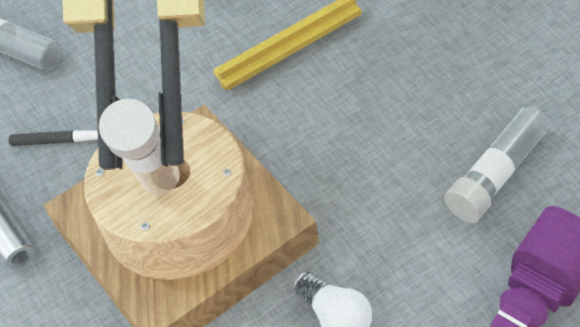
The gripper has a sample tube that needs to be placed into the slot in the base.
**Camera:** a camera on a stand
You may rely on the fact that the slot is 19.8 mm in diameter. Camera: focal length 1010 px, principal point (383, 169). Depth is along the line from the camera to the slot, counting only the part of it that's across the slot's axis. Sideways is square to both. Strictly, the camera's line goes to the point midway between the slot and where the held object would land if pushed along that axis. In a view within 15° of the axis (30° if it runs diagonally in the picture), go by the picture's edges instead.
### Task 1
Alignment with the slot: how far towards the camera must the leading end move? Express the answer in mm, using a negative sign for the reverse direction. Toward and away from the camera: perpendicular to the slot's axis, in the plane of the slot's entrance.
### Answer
-6.5
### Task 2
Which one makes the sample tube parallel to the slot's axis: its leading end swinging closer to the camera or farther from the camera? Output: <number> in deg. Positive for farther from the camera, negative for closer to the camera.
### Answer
-17
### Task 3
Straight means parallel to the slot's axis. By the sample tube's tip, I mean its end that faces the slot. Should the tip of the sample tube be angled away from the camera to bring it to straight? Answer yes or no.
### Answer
no
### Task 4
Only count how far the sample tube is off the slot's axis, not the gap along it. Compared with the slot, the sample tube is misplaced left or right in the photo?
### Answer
Left
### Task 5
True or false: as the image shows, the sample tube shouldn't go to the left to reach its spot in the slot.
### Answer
True
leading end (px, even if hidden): (160, 176)
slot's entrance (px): (170, 172)
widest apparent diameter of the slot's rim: 41 px
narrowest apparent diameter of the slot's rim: 32 px
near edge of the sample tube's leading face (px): (166, 191)
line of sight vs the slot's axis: 37°
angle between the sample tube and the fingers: 79°
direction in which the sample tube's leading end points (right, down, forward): [-0.02, 0.29, 0.96]
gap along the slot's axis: 8.6 mm
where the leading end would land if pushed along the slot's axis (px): (164, 186)
